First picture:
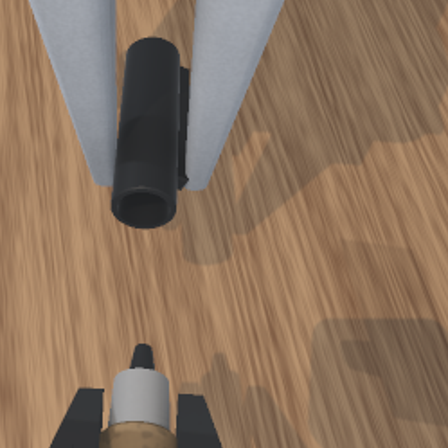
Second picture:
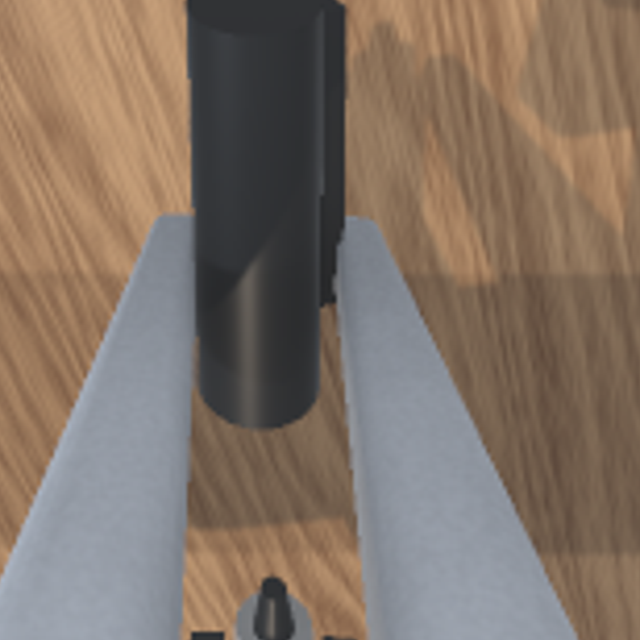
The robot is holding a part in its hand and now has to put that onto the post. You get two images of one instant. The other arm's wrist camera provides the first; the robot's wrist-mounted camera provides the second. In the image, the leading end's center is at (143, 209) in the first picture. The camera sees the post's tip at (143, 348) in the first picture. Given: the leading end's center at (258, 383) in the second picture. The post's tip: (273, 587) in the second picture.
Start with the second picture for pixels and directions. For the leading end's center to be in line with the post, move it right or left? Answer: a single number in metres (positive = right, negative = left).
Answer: 0.001

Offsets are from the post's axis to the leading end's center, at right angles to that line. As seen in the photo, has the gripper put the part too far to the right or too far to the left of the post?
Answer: It has put it too far to the left.
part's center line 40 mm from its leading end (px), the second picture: (254, 31)
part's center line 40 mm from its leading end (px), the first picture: (152, 67)
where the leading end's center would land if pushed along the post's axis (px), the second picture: (260, 587)

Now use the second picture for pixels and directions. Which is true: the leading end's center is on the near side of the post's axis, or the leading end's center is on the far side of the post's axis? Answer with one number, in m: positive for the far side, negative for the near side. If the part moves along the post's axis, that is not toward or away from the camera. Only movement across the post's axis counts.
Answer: 0.000
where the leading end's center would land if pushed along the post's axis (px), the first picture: (134, 347)
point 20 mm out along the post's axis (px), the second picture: (272, 444)
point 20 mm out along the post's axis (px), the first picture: (149, 244)

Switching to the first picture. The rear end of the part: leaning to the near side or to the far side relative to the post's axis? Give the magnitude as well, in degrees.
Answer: 0 degrees
